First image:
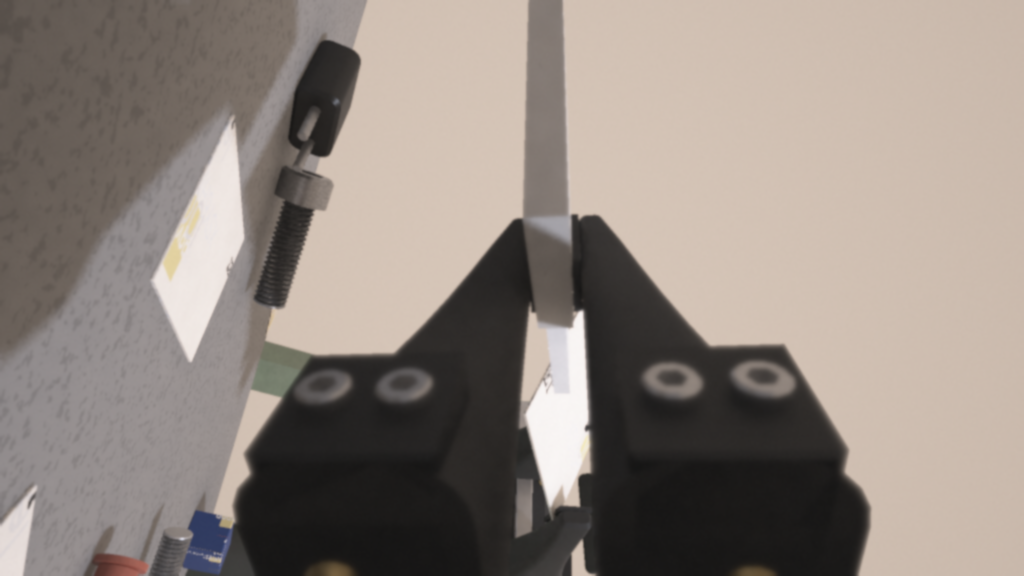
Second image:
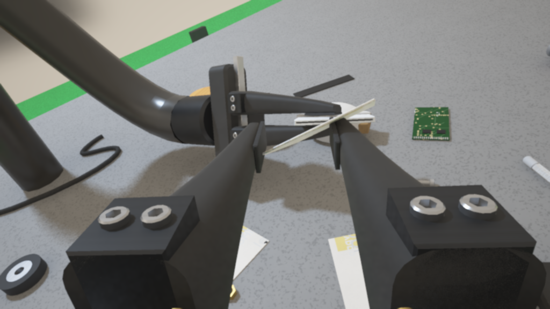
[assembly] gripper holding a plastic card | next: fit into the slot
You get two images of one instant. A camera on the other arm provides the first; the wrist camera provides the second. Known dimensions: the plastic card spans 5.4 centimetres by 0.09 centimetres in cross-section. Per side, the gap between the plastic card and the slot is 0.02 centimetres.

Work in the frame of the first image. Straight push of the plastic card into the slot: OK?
Not yet. Tilt the plastic card's tail end 2.4 deg left and 7.5 deg away from the camera, pivoting on its tip. Twist it 23.9 deg clockwise, as seen from its tail end. Then push it straight in.

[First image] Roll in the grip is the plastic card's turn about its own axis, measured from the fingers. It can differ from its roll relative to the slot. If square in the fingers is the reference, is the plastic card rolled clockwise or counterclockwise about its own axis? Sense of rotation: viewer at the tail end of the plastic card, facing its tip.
Counterclockwise
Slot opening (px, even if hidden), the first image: [560, 296]
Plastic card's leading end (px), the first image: [562, 340]
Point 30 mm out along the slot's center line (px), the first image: [564, 348]
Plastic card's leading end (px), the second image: [334, 124]
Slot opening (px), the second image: [333, 121]
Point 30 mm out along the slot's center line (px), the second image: [334, 124]
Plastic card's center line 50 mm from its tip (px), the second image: [323, 127]
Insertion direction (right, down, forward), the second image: [0.15, -0.17, 0.97]
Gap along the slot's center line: 24 mm
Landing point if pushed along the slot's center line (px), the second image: [333, 121]
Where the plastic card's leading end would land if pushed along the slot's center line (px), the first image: [559, 296]

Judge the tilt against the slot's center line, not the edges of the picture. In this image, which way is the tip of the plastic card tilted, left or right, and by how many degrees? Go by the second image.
Right, 7.5 degrees

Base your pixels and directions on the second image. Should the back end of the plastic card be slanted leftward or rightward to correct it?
It should be slanted rightward.
